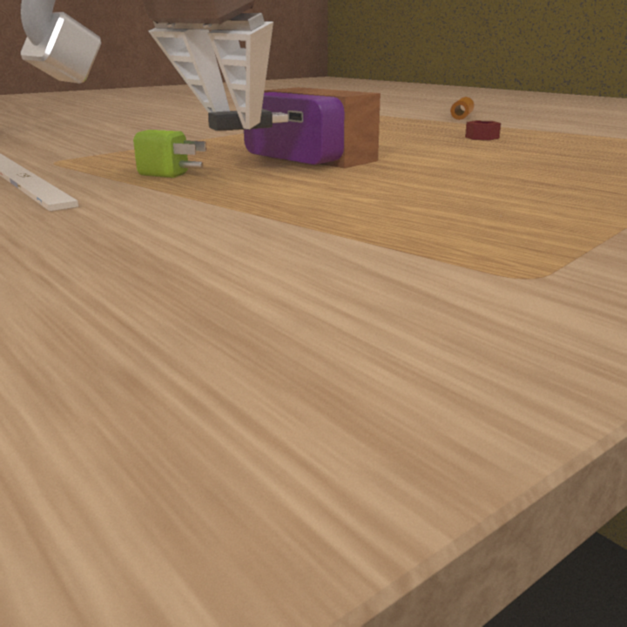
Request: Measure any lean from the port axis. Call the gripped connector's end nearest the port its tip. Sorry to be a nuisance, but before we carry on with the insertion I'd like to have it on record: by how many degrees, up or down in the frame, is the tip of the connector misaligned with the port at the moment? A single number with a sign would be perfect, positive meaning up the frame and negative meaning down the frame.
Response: -3°
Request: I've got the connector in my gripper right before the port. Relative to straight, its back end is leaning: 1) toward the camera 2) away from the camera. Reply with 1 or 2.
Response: 2
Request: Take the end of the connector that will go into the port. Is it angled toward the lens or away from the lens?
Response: Toward the lens
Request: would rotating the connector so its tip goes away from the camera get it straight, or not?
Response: yes
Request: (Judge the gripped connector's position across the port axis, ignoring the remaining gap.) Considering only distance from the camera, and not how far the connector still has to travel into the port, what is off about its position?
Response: It is too close to the camera
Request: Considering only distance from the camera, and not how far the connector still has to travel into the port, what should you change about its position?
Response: Move it farther from the camera
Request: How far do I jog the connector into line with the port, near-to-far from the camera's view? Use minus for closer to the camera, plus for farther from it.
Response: +1.5 mm
